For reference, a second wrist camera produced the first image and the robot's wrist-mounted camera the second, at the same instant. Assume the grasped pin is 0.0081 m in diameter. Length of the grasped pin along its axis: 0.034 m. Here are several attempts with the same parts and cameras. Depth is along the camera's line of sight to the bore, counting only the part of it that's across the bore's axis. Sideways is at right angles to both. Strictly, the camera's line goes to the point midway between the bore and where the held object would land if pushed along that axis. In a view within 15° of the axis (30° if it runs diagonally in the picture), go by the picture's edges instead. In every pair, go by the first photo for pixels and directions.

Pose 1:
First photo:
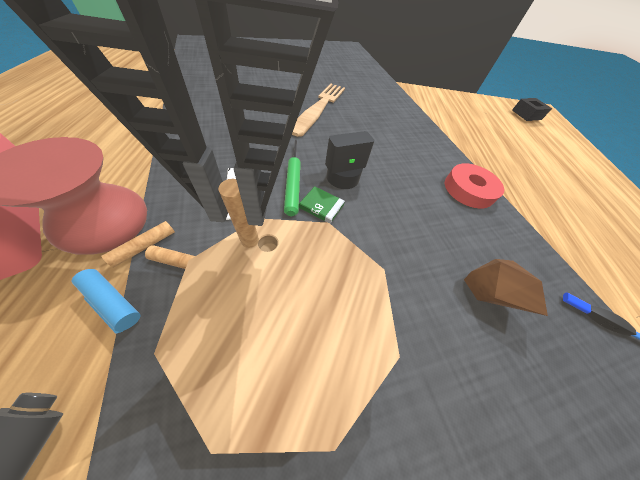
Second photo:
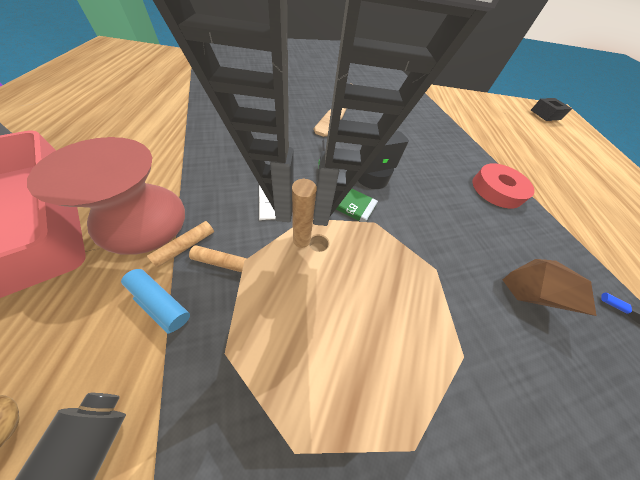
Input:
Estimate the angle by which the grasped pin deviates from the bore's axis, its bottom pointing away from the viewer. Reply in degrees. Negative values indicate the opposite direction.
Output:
+2.9
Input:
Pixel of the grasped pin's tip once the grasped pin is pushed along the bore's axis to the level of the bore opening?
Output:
(250, 241)

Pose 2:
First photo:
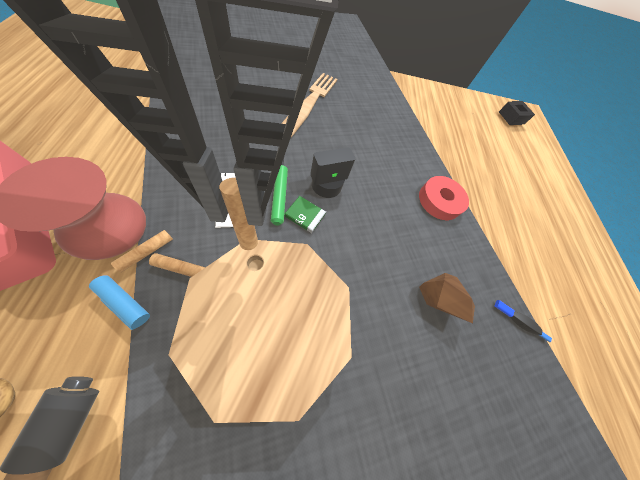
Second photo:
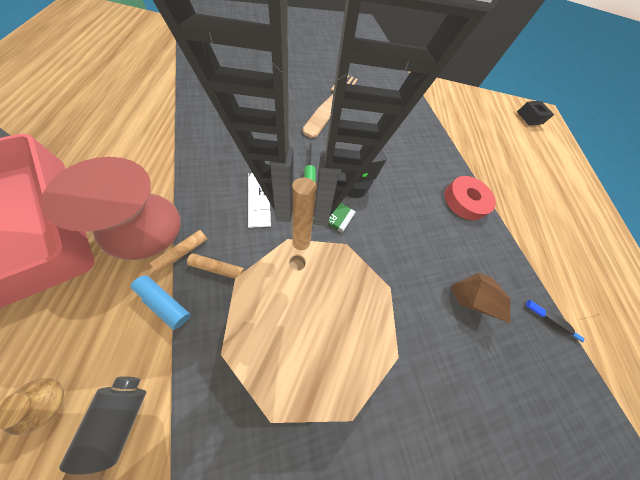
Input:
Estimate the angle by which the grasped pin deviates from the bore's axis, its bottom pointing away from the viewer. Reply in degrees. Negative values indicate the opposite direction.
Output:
-9.6
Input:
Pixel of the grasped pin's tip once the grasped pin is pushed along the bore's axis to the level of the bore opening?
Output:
(255, 262)

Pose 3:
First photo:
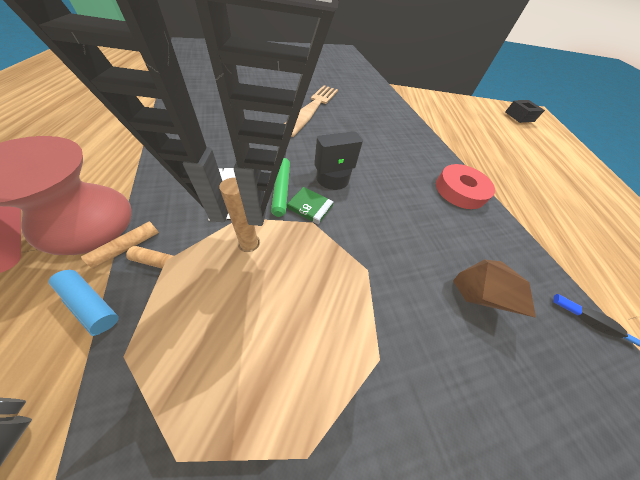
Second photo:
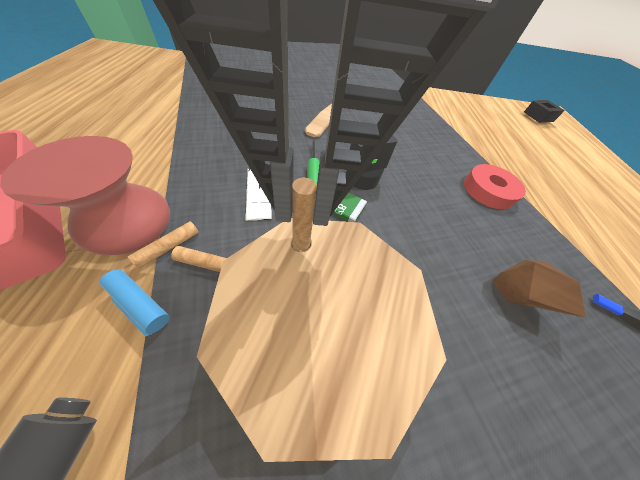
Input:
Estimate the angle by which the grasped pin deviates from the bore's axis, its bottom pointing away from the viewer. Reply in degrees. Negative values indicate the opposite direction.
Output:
0.0
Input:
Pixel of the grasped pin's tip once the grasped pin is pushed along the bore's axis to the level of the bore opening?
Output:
(249, 242)

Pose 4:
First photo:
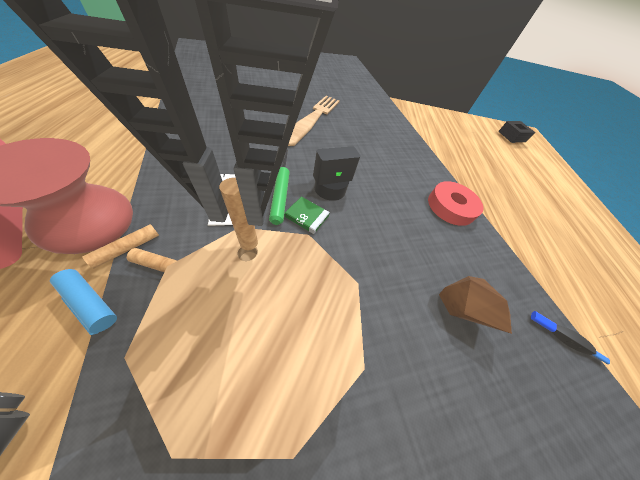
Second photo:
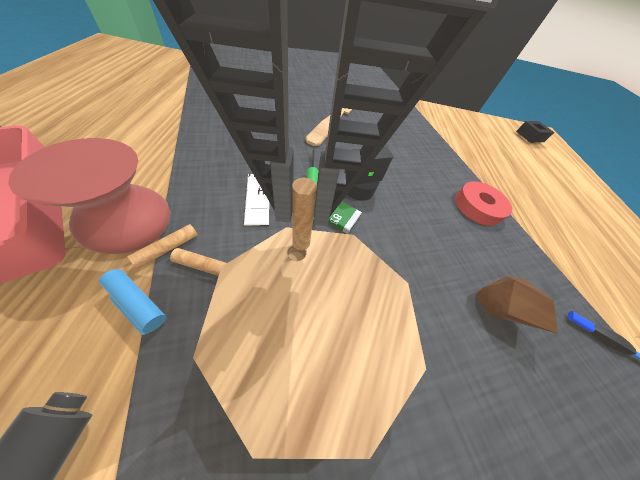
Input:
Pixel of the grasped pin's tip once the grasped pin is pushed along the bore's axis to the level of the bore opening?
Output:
(250, 251)

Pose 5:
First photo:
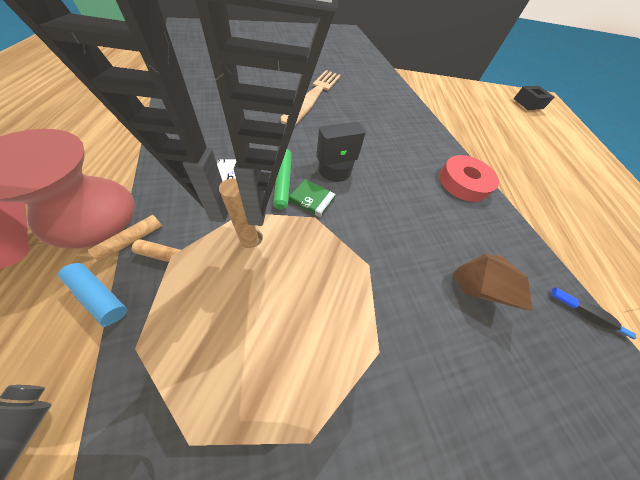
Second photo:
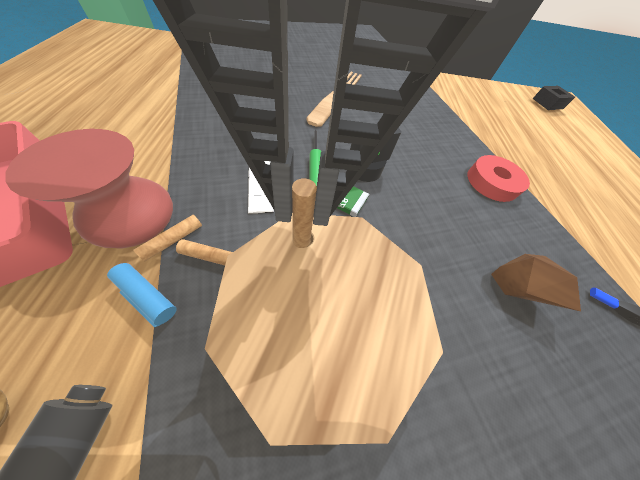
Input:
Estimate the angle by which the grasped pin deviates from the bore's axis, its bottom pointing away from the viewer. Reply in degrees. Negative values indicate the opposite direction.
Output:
0.0
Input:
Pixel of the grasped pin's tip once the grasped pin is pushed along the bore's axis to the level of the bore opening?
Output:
(249, 240)

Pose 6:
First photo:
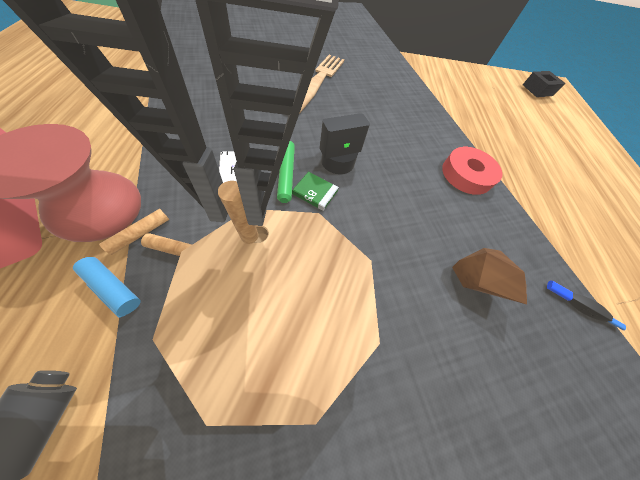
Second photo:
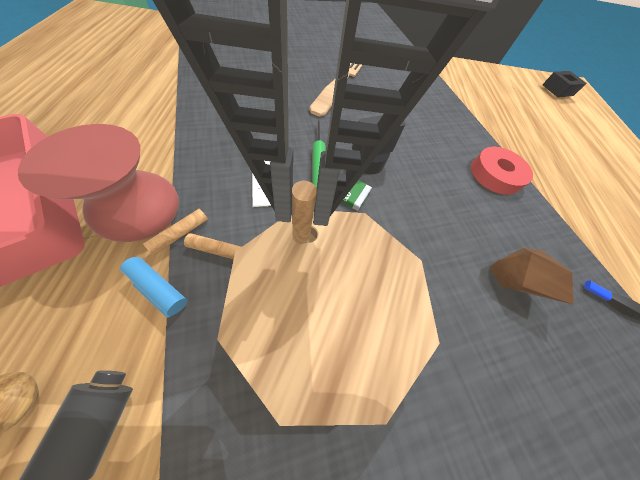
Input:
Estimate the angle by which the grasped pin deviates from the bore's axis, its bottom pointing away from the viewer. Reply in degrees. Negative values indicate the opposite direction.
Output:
+3.1
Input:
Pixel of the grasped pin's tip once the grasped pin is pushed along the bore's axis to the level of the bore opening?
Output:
(250, 238)
